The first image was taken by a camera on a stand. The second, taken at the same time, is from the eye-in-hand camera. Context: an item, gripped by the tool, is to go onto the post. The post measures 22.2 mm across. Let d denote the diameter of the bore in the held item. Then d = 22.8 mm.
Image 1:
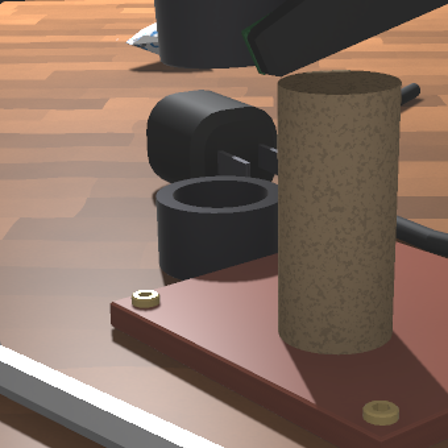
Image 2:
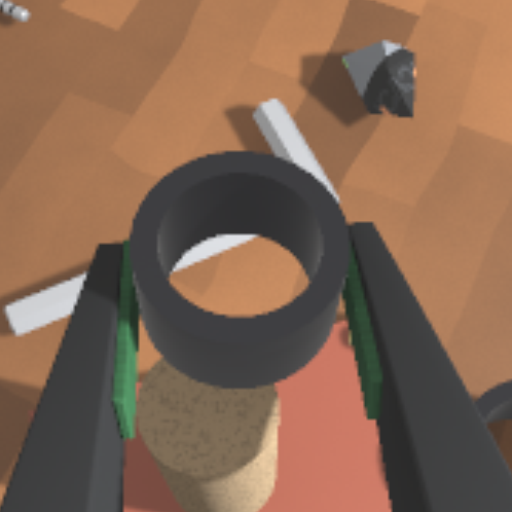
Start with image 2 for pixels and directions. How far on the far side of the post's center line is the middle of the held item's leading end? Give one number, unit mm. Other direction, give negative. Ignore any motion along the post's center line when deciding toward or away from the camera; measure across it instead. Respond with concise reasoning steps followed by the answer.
Image 2: lower end at (238, 297), post at (207, 407)
Image 1: lower end at (246, 52), post at (339, 81)
Let g be the gap along the axis, d the offset away from image 2's camera, and s the offset to the right in image 2
s ≈ 7.2 mm
In image 2 it looks 15.4 mm out along the axis: 0.29 g + 0.95 d - 0.09 s = 15.4
In image 1 it looks 5.1 mm out along the axis: 0.98 g - 0.11 d + 0.16 s = 5.1
Solving: g = 5.7 mm, d = 15.1 mm
So: +15.1
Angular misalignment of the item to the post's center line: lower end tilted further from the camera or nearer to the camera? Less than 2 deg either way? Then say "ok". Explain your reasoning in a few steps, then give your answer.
If it were straight, the item would be seen about 23° from end-on
It's seen about 26° from end-on
Its tail end leans 26 - 23 = 3° further from the camera, so its lower end points nearer to the camera
So: Nearer
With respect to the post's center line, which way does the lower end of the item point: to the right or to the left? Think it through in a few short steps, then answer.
Lower end at (238, 297)
10 mm back along its center line: (239, 266)
If it were straight, that would be at (236, 269)
The difference has a component of 3.6 px to the right
At about 6.9 px/mm, that's 3.6 / 6.9 = 0.5 mm
Its tail end leans asin(0.5 / 10) = 3° that way, so its lower end points to the left
So: Left
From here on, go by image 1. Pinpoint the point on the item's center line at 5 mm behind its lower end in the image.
(243, 24)
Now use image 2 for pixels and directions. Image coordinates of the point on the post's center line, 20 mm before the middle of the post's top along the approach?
(197, 365)
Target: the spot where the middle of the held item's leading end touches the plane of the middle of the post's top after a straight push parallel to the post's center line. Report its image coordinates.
(239, 311)
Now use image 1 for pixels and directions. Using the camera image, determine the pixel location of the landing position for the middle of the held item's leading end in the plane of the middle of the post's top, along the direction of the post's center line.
(246, 85)
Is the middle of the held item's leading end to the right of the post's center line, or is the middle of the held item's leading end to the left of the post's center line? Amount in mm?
16.6 mm left
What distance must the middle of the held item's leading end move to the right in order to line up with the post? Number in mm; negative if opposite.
+16.6
